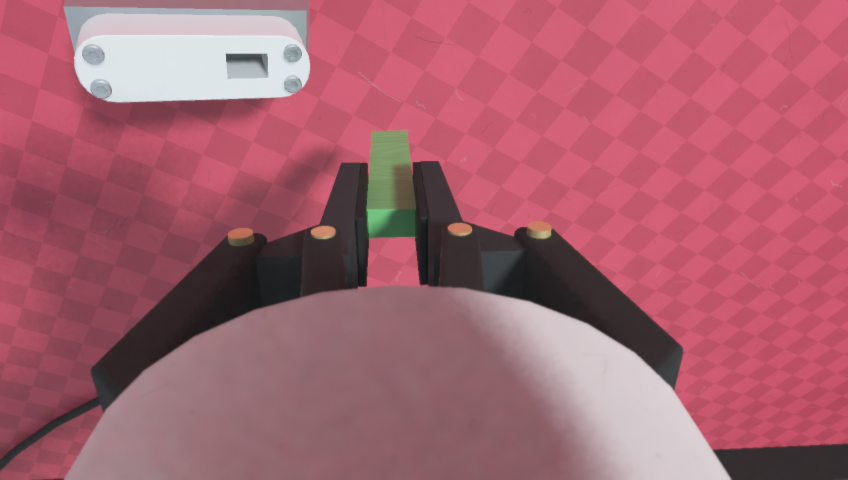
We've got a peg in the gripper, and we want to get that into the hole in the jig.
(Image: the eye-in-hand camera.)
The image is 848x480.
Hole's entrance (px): [247, 66]
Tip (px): [389, 141]
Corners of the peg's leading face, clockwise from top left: [371, 130], [406, 130], [407, 151], [372, 152]
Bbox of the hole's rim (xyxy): [225, 53, 268, 78]
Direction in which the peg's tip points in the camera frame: [-0.06, -0.45, 0.89]
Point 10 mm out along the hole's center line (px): [251, 80]
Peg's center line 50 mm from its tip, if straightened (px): [441, 234]
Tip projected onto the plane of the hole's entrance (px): [380, 124]
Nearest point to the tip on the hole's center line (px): [252, 83]
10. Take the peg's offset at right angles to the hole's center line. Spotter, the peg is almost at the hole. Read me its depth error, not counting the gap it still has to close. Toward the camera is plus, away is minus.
-37.2 mm
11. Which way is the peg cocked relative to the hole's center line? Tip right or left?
Right
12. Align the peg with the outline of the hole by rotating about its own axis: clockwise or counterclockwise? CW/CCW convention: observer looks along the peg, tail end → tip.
Clockwise
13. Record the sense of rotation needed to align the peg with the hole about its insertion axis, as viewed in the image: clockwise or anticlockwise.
clockwise
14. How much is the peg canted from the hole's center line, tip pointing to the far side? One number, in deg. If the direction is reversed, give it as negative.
+19
